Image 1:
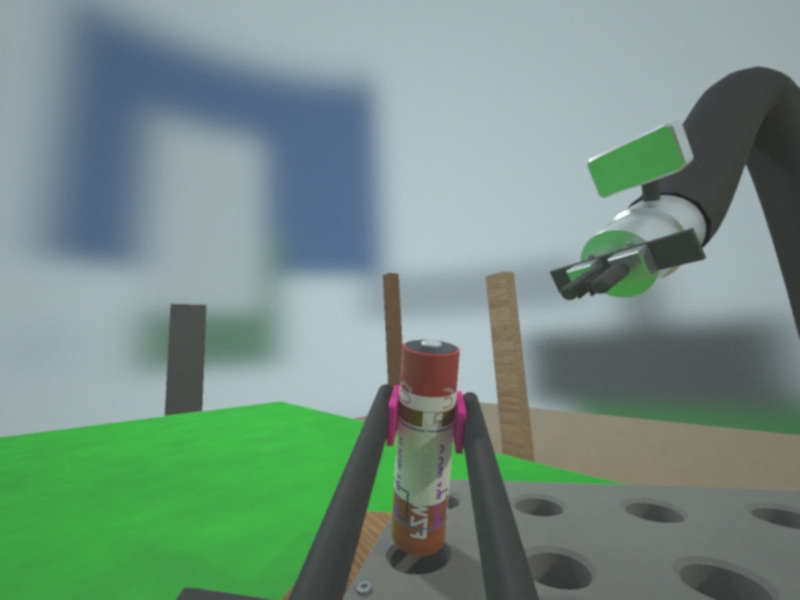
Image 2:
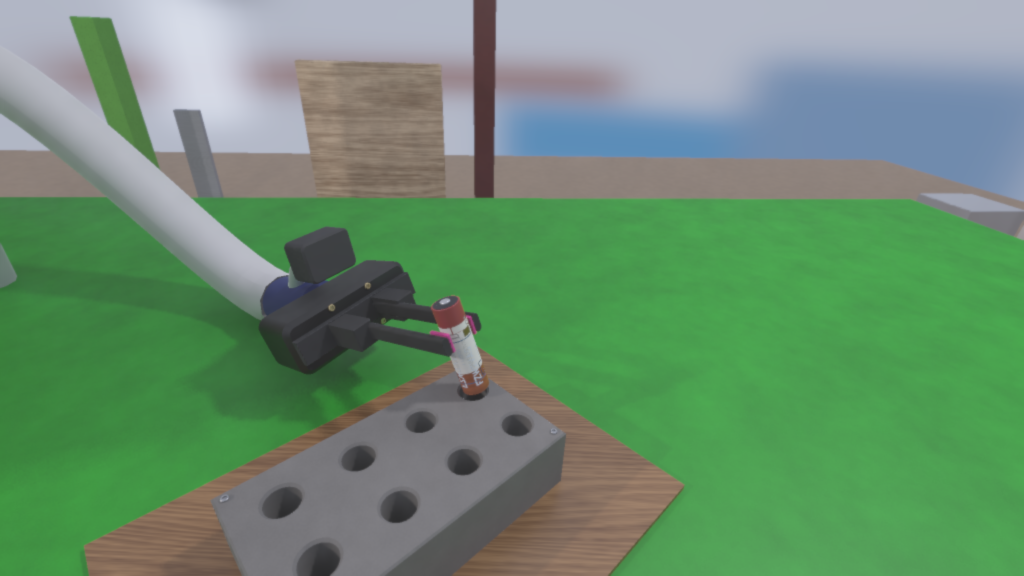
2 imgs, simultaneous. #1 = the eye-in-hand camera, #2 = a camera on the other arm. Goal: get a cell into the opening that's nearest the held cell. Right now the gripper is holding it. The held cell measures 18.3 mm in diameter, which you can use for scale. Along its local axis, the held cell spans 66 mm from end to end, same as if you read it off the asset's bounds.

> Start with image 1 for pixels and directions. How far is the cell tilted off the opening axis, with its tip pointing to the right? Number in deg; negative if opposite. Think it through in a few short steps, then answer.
Tip at [418, 533]
50 mm back along its center line: [428, 391]
If it were straight, that would be at [409, 381]
The difference has a component of 17.0 px to the right
At about 2.92 px/mm, that's 17.0 / 2.92 = 5.8 mm
Its tail end leans asin(5.8 / 50) = 7° that way, so its tip points to the left
Answer: -7

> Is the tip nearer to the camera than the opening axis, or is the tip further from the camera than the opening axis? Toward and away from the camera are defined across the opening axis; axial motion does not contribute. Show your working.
Image 1: tip at [418, 533], opening at [418, 553]
Image 2: tip at [476, 386], opening at [473, 389]
Let g be the gap along the axis, d the offset away from image 1's camera, and s the offset to the right in image 1
s ≈ 0.2 mm
In image 1 it looks 5.5 mm out along the axis: 0.89 g + 0.46 d = 5.5
In image 2 it looks 2.1 mm across the axis (right is positive): 0.8 d - 0.6 s = 2.1
Solving: g = 4.7 mm, d = 2.8 mm
Answer: further

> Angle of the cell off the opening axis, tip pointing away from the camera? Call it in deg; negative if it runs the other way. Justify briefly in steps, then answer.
If it were straight, the cell would be seen about 65° from end-on
It's seen about 49° from end-on
Its tail end leans 65 - 49 = 16° nearer to the camera, so its tip points further from the camera
Answer: 16
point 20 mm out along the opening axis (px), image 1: [414, 488]
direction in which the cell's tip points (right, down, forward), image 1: [-0.06, 0.99, 0.11]
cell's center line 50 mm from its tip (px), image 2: [452, 323]
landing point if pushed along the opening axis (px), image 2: [476, 391]
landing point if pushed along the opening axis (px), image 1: [418, 548]

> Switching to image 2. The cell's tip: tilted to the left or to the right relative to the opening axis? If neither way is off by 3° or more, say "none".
right

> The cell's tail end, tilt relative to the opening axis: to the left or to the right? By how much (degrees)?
left, 17°
